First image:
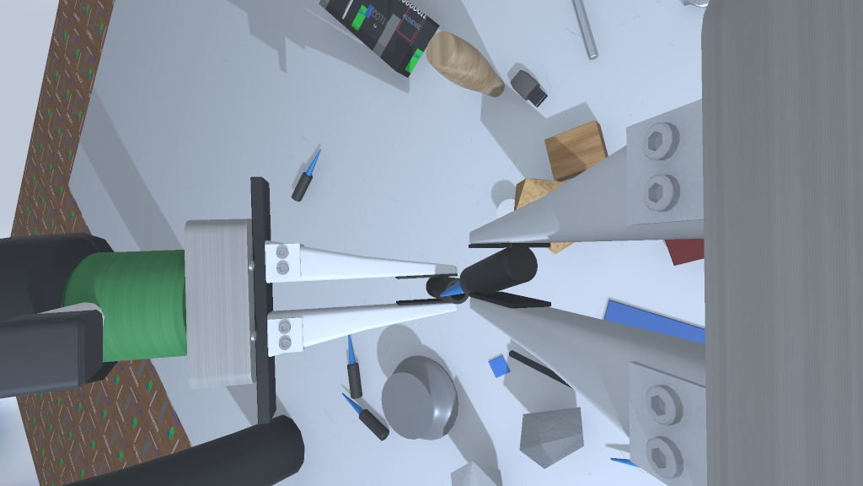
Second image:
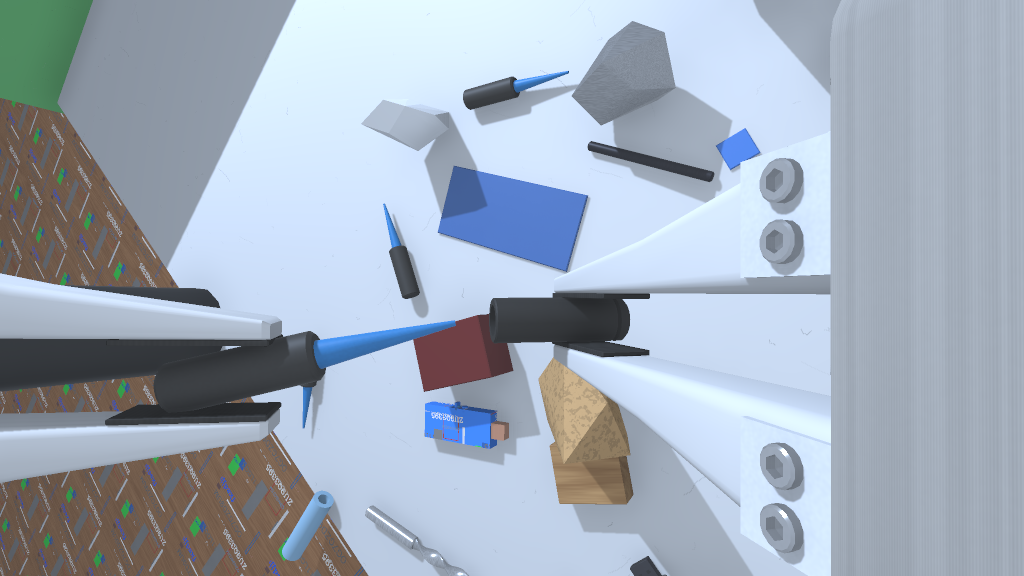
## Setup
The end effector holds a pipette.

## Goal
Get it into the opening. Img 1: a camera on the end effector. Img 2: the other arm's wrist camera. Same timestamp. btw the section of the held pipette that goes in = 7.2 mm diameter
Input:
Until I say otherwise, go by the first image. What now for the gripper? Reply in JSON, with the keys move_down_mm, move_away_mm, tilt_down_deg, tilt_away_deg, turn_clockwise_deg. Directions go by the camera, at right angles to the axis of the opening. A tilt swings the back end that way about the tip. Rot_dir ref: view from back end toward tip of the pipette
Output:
{"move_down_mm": -3.8, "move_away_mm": 11.6, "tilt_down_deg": 14, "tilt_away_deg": -2, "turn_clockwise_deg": 0}
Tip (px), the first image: (441, 295)
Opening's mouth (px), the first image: (457, 291)
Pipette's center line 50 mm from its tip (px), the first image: (491, 274)
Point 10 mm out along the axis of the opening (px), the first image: (464, 292)
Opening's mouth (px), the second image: (492, 320)
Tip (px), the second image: (455, 322)
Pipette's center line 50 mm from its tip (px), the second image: (254, 369)
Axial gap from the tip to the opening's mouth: 11.8 mm
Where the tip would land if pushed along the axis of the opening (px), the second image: (500, 322)
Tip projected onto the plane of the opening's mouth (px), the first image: (434, 293)
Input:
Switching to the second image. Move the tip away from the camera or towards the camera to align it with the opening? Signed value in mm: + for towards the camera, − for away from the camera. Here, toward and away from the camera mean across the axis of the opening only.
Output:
-12.2
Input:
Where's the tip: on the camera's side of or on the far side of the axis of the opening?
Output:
Camera's side
